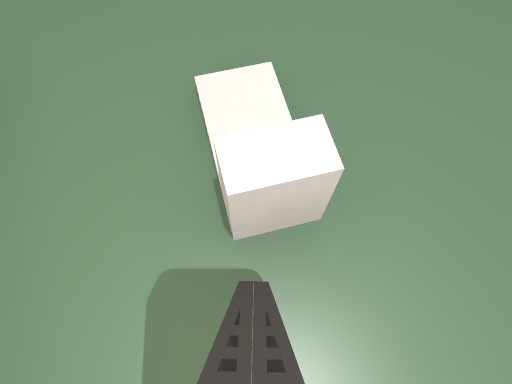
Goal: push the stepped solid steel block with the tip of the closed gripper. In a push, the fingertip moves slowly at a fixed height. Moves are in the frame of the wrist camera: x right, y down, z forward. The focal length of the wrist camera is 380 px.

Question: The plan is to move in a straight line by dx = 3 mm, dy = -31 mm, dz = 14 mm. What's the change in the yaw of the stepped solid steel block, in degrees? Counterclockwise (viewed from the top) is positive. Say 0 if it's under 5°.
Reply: 0
